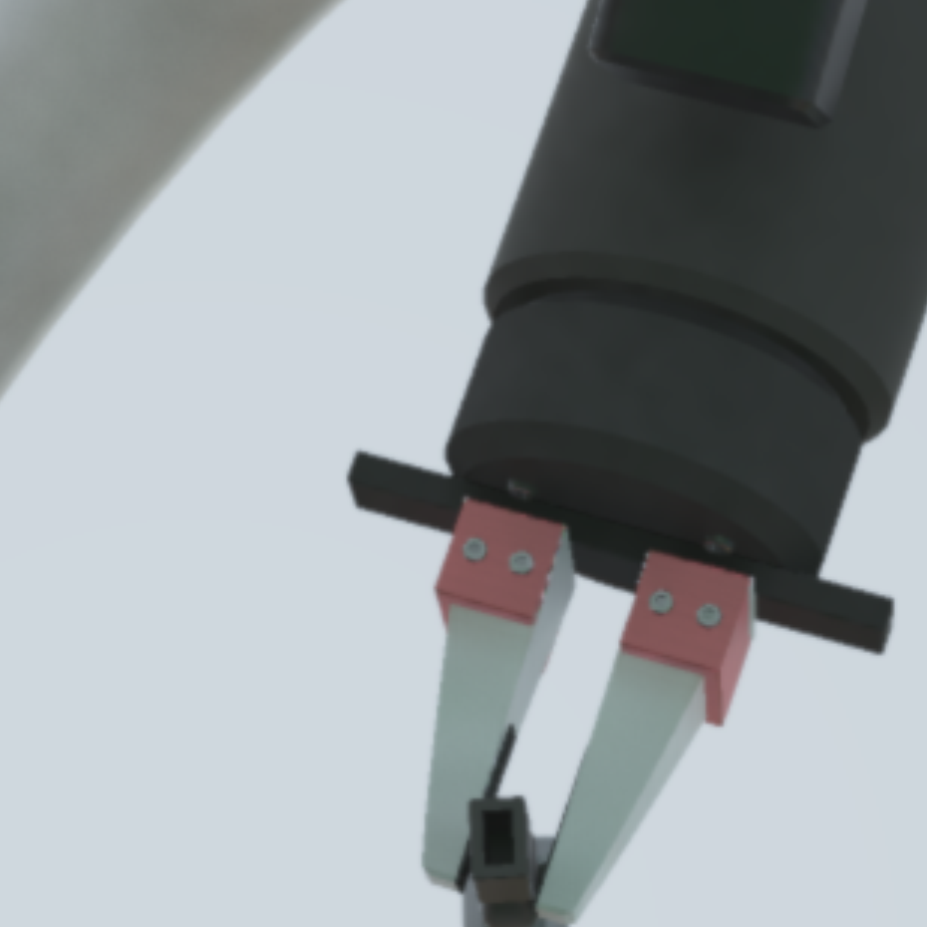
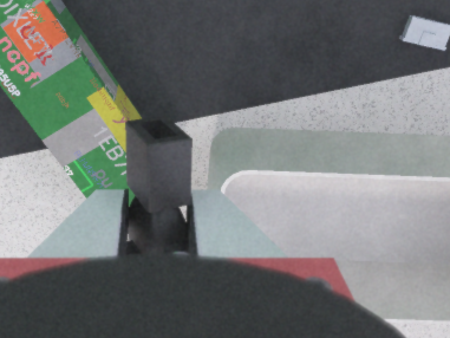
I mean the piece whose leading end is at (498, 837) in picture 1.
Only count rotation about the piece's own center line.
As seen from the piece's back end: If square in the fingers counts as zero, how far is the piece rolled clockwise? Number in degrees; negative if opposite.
+21
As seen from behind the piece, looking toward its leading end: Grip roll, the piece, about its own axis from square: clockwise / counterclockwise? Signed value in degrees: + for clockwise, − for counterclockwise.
+21
